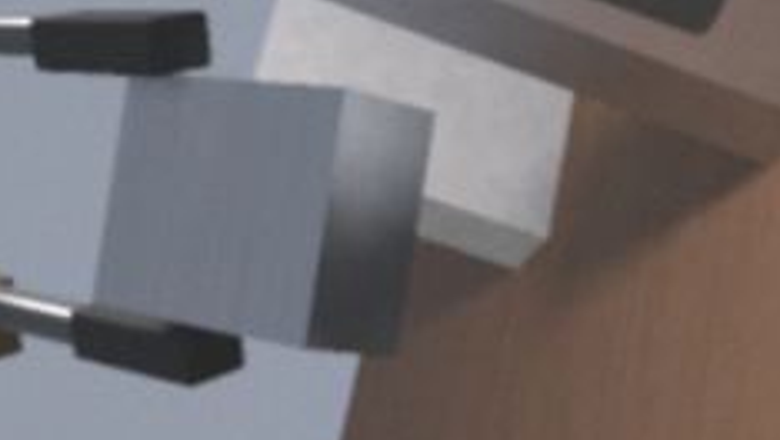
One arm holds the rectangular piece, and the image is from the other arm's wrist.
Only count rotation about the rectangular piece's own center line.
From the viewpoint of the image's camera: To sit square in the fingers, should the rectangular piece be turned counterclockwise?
Yes
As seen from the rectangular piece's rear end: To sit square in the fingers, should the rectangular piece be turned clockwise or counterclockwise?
Clockwise
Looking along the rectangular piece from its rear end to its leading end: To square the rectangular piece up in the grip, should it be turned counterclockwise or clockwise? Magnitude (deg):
Clockwise, 20 degrees
